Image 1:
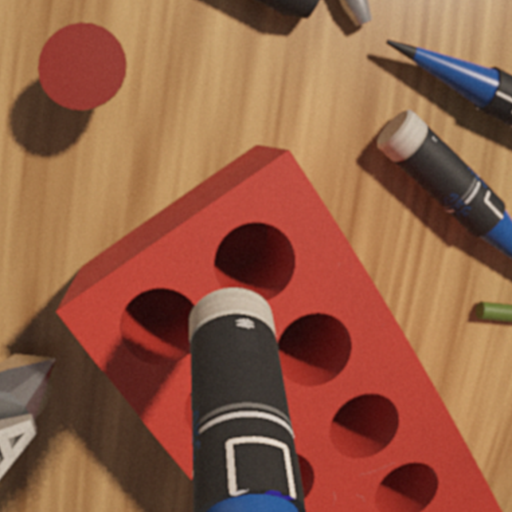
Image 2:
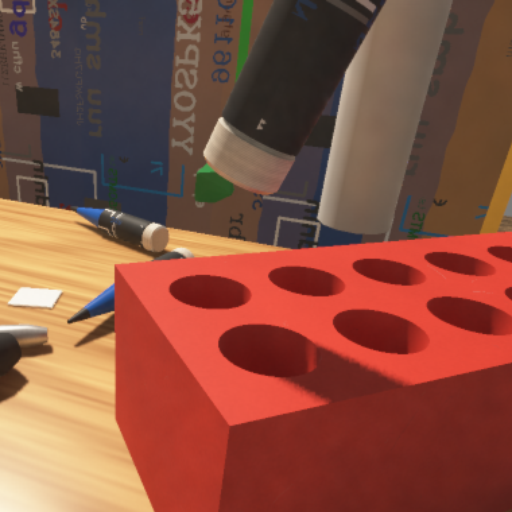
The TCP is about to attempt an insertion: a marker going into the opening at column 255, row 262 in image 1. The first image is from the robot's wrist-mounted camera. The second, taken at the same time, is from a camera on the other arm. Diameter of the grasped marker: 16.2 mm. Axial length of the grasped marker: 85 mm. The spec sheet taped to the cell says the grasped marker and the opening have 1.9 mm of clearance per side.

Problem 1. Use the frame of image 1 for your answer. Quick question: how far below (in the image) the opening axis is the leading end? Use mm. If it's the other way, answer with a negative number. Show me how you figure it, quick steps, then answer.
Leading end at (230, 318), opening at (255, 262)
Gap along the axis ≈ 29.4 mm
Pushed straight in, it lands at (217, 282)
Its miss has a component of 19.3 px down in the image
Scale that way ≈ 4.05 px/mm
Offset = 19.3 / 4.05 = 4.8 mm
Answer: 4.8

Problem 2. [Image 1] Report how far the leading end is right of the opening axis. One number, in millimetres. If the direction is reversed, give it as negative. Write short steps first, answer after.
Leading end at (230, 318), opening at (255, 262)
Gap along the axis ≈ 29.4 mm
Pushed straight in, it lands at (217, 282)
Its miss has a component of 37.6 px left
Scale that way ≈ 4.13 px/mm
Offset = 37.6 / 4.13 = 9.1 mm
Answer: -9.1

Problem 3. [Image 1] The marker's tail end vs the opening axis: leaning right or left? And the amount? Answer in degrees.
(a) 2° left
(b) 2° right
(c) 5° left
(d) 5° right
a

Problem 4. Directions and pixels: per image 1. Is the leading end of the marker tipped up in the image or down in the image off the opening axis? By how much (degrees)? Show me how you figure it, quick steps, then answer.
Leading end at (230, 318)
30 mm back along its center line: (242, 435)
If it were straight, that would be at (252, 376)
The difference has a component of 64.0 px down in the image
At about 5.78 px/mm, that's 64.0 / 5.78 = 11.1 mm
Its tail end leans asin(11.1 / 30) = 22° that way, so its leading end points up in the image
Answer: Up, 22°

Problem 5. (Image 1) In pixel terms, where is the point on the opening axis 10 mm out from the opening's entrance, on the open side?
(261, 272)

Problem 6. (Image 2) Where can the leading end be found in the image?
(238, 175)

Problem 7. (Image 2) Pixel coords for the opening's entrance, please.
(210, 290)

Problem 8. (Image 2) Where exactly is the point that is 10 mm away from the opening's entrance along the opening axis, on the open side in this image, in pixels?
(213, 251)

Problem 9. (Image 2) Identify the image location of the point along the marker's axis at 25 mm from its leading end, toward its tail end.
(308, 41)

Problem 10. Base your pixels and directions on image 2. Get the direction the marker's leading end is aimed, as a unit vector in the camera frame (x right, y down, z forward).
[-0.41, 0.75, 0.52]

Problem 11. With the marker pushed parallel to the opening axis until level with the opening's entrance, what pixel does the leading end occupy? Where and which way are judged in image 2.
(223, 309)
